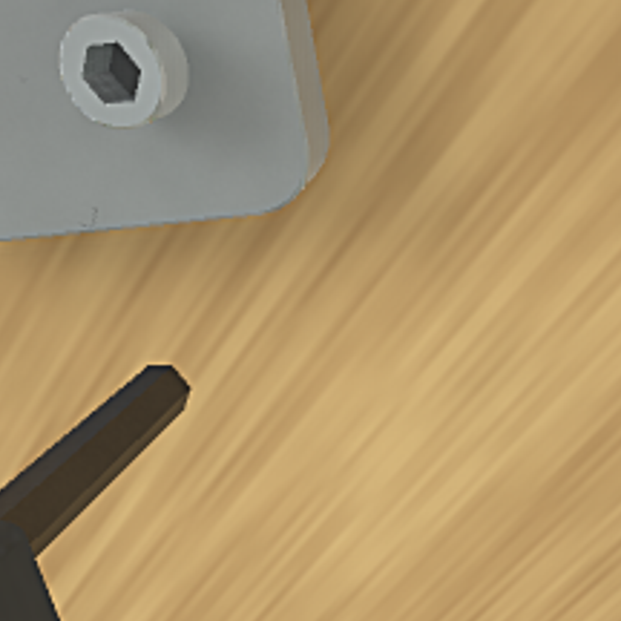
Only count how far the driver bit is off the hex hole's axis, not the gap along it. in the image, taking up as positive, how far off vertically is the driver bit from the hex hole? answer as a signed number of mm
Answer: -35.6 mm
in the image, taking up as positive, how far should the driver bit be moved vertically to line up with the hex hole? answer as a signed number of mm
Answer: +35.6 mm
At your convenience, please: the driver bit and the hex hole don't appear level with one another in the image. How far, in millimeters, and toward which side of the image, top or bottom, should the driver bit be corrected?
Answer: Toward the top, 35.6 mm
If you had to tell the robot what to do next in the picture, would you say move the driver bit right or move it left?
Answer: I'd say move it left.
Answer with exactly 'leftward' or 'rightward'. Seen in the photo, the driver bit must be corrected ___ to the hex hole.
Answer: leftward
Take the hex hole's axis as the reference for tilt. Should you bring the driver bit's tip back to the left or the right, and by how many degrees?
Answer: The left, 8°
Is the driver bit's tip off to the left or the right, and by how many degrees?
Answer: The right, 8°
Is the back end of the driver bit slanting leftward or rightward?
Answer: It slants leftward.
